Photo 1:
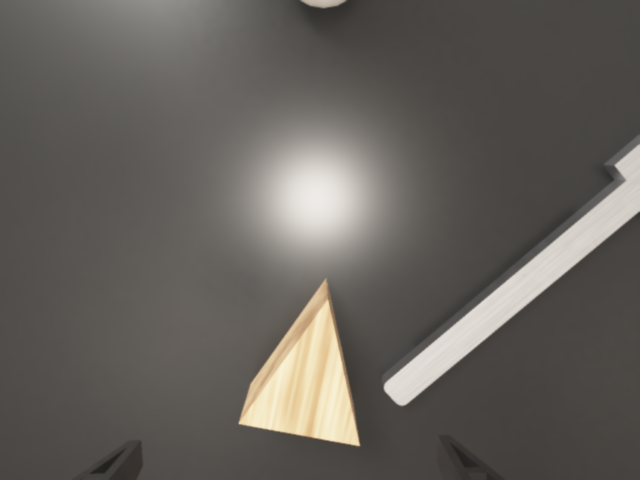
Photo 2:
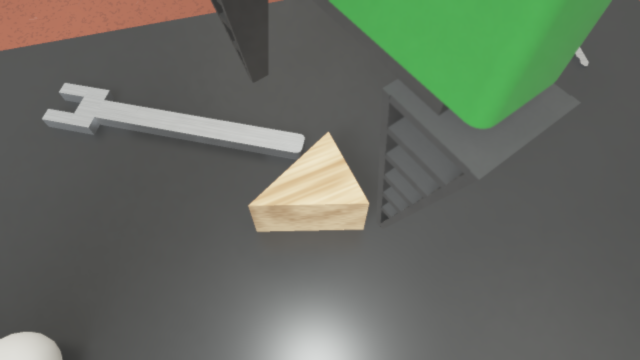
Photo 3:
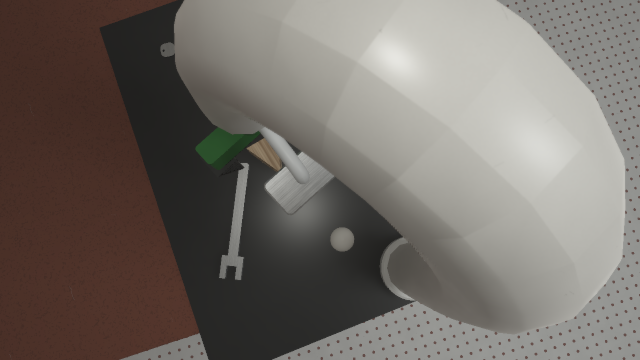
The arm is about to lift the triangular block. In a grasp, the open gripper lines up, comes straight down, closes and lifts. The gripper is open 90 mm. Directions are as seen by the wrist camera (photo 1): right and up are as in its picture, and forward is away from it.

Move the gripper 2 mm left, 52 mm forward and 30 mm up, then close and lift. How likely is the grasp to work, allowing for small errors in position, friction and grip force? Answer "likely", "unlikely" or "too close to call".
likely

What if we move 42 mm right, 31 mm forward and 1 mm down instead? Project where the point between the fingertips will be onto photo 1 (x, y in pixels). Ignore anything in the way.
(409, 416)

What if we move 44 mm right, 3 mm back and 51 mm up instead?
(435, 284)
